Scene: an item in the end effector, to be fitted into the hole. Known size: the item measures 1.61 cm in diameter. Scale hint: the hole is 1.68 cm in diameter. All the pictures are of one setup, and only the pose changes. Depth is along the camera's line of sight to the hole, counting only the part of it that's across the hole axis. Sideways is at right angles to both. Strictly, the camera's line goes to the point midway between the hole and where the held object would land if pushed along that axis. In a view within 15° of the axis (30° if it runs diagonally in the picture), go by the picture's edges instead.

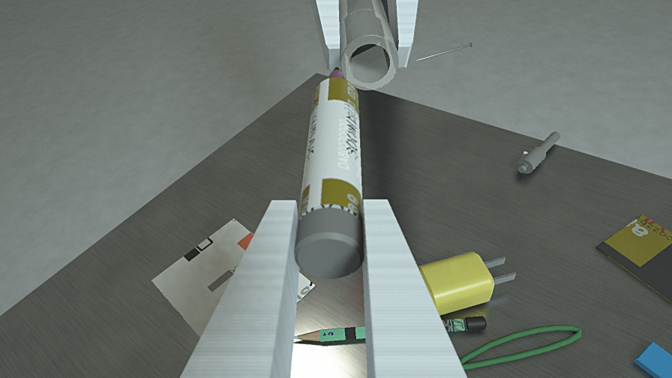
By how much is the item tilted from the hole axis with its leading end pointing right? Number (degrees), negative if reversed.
2
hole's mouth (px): [369, 64]

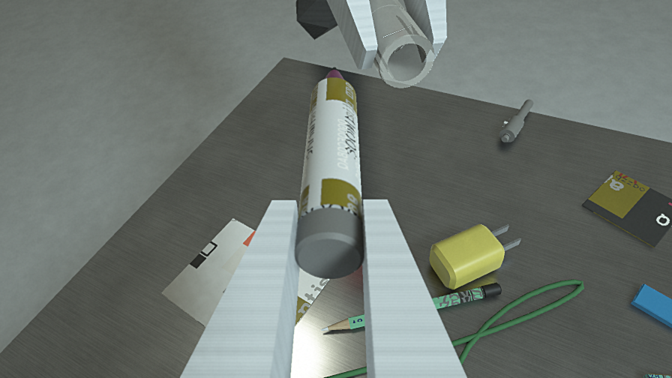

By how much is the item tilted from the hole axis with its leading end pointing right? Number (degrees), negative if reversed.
8
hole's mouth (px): [406, 62]

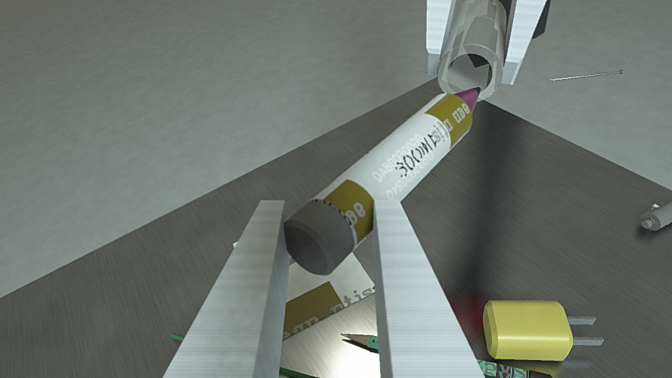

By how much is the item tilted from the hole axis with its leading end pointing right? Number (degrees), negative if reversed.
20
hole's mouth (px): [468, 75]

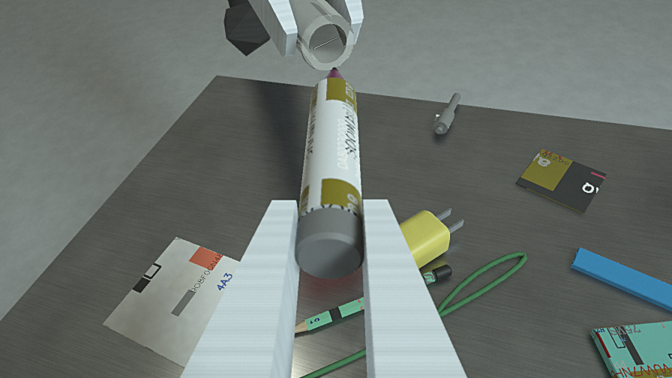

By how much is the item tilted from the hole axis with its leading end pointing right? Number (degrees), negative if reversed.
20
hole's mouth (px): [328, 44]

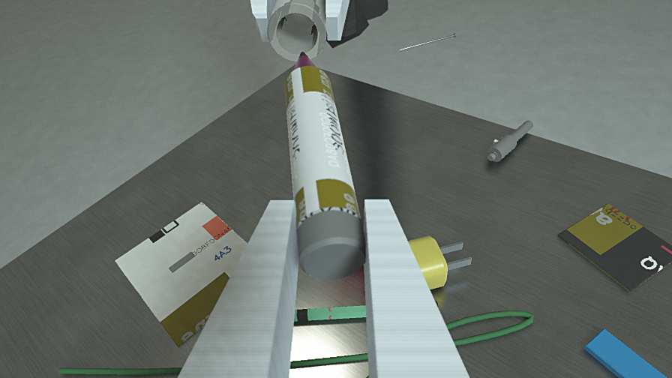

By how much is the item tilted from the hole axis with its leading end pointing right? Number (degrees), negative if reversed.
-9
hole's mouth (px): [296, 34]

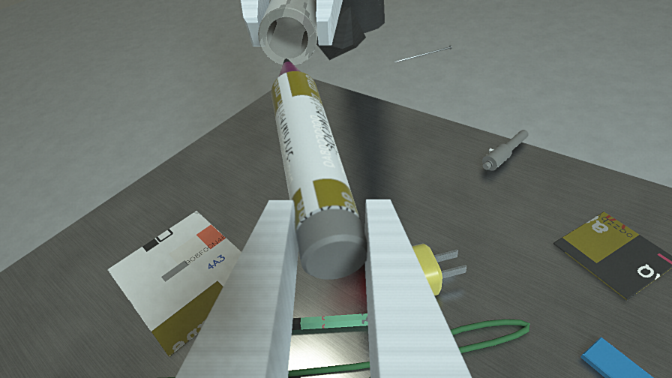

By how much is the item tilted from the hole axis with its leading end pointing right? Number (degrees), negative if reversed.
-13
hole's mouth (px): [287, 38]

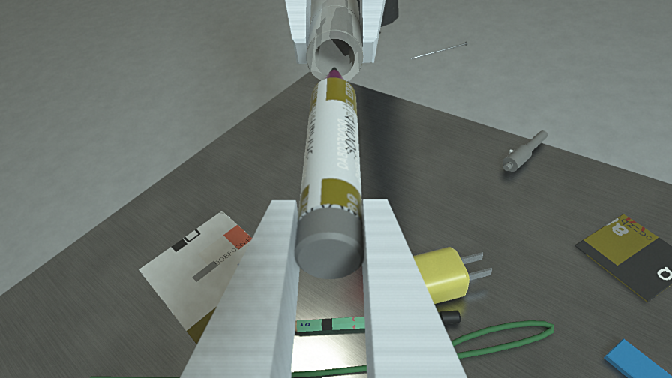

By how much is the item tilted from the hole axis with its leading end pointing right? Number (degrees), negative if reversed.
0
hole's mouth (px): [334, 58]

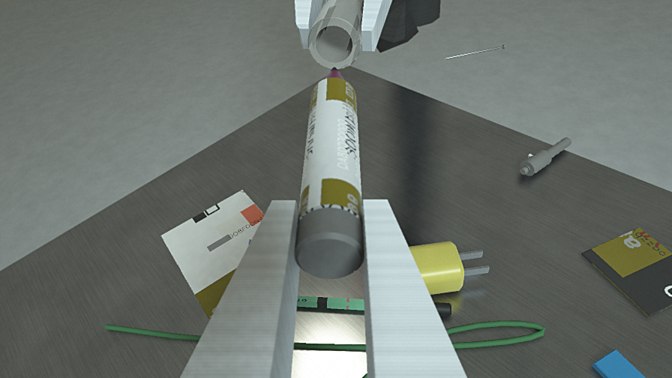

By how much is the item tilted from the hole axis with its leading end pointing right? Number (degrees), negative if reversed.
-7
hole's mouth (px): [333, 44]
